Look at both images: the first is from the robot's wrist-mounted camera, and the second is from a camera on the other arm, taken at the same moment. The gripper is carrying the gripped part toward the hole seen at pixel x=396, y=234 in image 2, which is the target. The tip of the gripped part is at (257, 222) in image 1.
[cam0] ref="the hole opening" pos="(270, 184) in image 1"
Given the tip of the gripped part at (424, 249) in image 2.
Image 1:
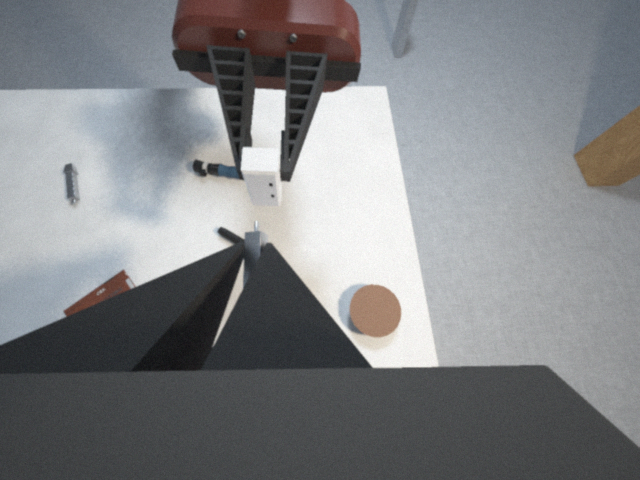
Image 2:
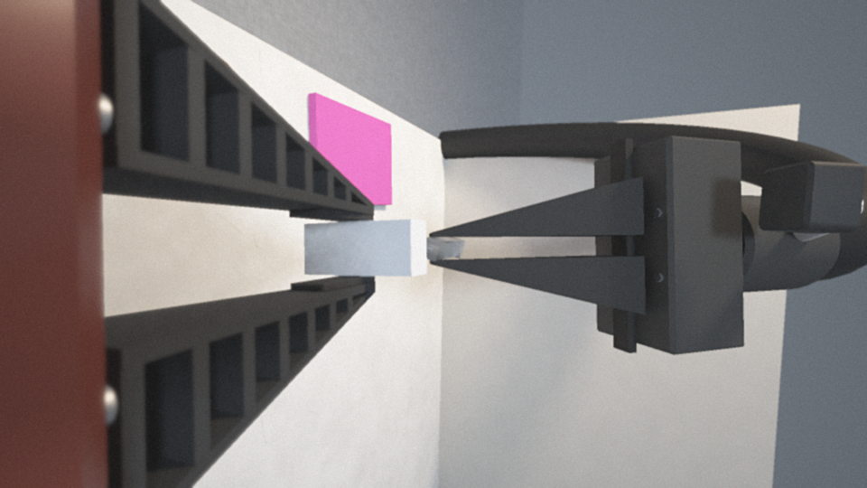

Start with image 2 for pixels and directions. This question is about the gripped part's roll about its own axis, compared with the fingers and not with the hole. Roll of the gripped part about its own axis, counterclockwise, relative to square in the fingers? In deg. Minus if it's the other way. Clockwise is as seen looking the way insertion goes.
18
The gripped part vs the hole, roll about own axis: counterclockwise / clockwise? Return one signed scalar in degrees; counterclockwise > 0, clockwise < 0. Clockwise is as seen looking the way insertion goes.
18
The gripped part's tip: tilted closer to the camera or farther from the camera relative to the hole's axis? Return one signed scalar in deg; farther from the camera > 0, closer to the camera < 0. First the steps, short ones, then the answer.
Tip at (424, 249)
50 mm back along its center line: (451, 246)
If it were straight, that would be at (454, 247)
The difference has a component of 3.3 px farther from the camera
At about 1.62 px/mm, that's 3.3 / 1.62 = 2.0 mm
Its tail end leans asin(2.0 / 50) = 2° that way, so its tip points closer to the camera
So: -2
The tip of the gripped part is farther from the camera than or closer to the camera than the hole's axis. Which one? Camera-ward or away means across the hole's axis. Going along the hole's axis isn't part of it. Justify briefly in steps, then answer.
Image 2: tip at (424, 249), hole at (396, 234)
Image 1: tip at (257, 222), hole at (270, 184)
Let g be the gap along the axis, d the offset away from image 2's camera, and s the offset downward in image 2
s ≈ 6.5 mm
In image 2 it looks 12.9 mm out along the axis: 0.44 g - 0.9 d + 0.05 s = 12.9
In image 1 it looks 21.2 mm out along the axis: 0.88 g + 0.46 d + 0.05 s = 21.2
Solving: g = 24.7 mm, d = -1.9 mm
So: Closer
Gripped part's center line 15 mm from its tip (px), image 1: (256, 248)
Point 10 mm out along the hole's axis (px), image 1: (270, 200)
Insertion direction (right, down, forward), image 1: [-0.01, -0.96, 0.30]
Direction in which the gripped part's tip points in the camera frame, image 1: [-0.02, -0.97, 0.26]
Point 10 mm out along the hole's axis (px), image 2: (407, 234)
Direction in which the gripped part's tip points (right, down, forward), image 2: [-0.31, 0.02, -0.95]
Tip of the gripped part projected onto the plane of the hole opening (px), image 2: (401, 250)
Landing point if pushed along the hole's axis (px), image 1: (259, 182)
